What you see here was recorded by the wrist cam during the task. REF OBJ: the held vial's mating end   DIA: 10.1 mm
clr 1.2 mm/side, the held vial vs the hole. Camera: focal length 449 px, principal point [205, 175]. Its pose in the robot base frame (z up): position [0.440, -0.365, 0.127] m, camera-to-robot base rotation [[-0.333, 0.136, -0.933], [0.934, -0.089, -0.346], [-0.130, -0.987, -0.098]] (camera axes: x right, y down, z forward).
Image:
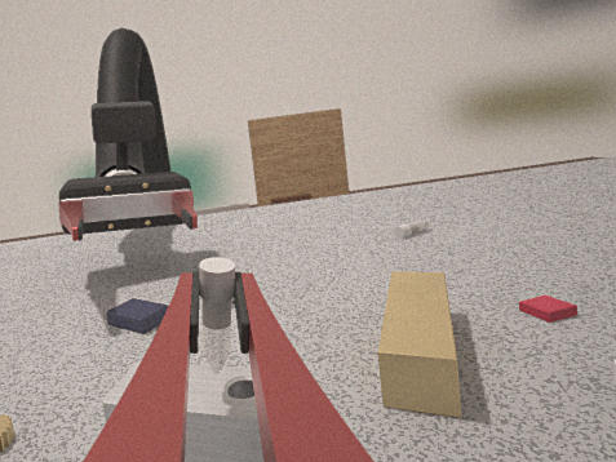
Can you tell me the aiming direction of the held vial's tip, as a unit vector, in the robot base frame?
[-0.09, -0.17, -0.98]
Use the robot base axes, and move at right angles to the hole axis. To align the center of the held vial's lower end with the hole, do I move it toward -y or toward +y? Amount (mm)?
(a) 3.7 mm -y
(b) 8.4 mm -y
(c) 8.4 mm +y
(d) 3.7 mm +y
c
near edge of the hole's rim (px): [245, 396]
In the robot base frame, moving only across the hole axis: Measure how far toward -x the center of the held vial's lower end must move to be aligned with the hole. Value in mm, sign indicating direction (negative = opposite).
4.2
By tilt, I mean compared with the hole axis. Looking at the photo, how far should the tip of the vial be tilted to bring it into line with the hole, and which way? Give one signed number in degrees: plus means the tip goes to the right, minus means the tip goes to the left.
7°
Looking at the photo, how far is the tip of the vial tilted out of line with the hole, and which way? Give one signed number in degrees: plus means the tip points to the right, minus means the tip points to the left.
-7°
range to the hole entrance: 18.2 cm
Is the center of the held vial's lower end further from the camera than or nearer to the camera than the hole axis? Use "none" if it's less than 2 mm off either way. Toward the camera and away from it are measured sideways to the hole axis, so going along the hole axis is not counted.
none
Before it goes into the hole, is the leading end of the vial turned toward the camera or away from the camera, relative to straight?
away
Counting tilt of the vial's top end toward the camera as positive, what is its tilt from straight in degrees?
8°
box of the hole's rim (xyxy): [227, 376, 261, 396]
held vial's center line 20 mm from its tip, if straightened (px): [209, 319]
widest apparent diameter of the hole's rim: 34 px
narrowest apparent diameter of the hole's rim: 19 px
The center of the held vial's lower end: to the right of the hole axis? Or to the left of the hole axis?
left
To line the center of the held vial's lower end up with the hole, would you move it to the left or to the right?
right
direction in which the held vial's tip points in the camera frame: [0.00, 0.97, 0.24]
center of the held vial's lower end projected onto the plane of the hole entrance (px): [218, 391]
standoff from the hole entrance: 7.4 mm
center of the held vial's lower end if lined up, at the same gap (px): [241, 367]
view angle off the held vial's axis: 52 deg
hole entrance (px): [244, 386]
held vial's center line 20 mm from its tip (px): [216, 323]
